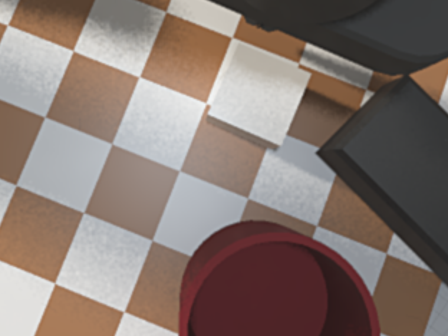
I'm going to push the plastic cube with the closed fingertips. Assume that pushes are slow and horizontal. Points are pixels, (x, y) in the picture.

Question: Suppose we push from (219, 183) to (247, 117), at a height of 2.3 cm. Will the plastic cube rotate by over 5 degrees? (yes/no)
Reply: no
